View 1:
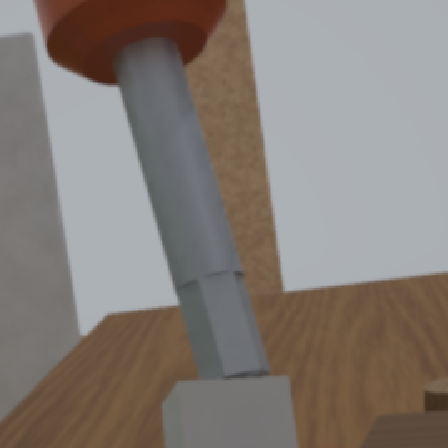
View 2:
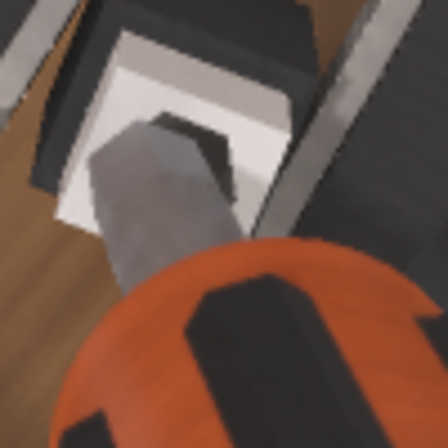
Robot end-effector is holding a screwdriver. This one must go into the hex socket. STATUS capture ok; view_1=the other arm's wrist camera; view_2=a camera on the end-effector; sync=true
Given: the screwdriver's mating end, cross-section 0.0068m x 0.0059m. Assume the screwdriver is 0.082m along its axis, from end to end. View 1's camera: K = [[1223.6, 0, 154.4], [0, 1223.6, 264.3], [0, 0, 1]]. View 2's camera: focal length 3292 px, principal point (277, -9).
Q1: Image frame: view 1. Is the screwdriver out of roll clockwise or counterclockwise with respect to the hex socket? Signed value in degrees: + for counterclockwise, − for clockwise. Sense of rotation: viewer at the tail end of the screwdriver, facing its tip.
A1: -1
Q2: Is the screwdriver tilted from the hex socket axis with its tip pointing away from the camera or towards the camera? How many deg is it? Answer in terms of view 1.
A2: Away, 3°
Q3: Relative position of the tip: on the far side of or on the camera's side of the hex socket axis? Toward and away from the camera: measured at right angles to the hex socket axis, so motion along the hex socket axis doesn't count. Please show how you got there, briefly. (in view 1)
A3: View 1: tip at (237, 384), hex socket at (223, 390)
View 2: tip at (143, 175), hex socket at (173, 176)
Let g be the gap along the axis, d the offset away from view 1's camera, and s the offset to the right in view 1
s ≈ 1.4 mm
In view 1 it looks 0.5 mm out along the axis: 0.98 g - 0.22 d = 0.5
In view 2 it looks 0.0 mm out along the axis: 0.26 g + 0.8 d - 0.54 s = 0.0
Solving: g = 0.7 mm, d = 0.7 mm
Final answer: Far side
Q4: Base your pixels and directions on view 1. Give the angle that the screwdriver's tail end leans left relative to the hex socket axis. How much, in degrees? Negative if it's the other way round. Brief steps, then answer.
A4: Tip at (237, 384)
30 mm back along its center line: (157, 98)
If it were straight, that would be at (204, 95)
The difference has a component of 47.4 px left
At about 9.92 px/mm, that's 47.4 / 9.92 = 4.8 mm
Its tail end leans asin(4.8 / 30) = 9° that way, so its tip points right
Final answer: 9
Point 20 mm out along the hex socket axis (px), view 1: (201, 191)
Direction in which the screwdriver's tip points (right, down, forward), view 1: [0.25, 0.93, -0.28]
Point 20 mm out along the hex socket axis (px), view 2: (169, 284)
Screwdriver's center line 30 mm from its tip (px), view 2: (236, 378)
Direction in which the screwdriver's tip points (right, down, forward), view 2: [-0.18, -0.25, 0.95]
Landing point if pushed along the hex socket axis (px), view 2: (143, 172)
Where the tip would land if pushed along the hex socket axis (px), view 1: (238, 390)
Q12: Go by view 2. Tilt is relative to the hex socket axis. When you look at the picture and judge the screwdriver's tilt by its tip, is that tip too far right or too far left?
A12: The tip is too far left.
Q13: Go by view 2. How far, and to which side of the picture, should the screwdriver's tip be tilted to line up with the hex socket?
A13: 9° to the right
